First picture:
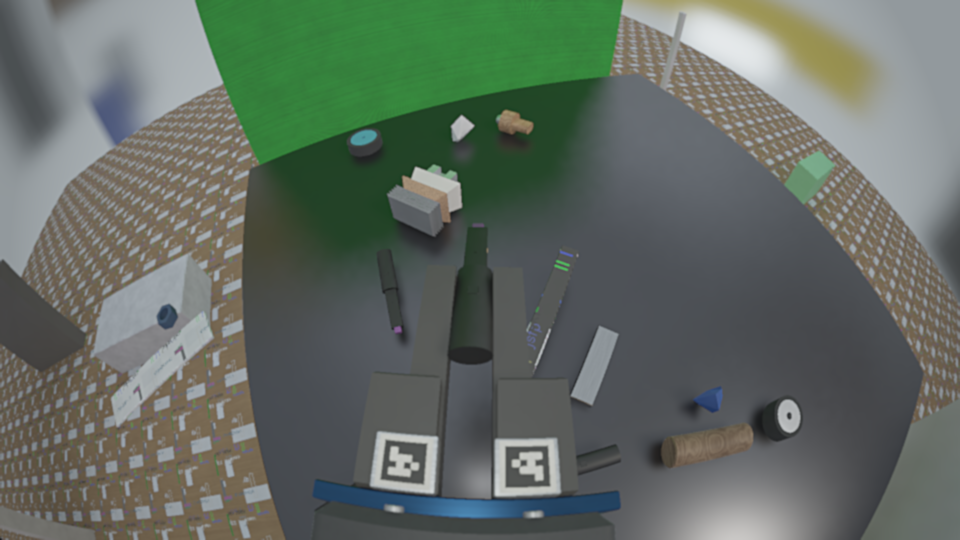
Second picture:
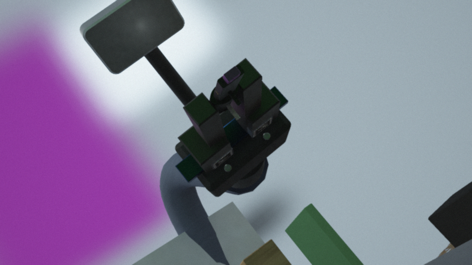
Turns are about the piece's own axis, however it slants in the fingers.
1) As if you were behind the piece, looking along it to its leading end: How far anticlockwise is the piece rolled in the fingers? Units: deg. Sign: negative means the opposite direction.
2
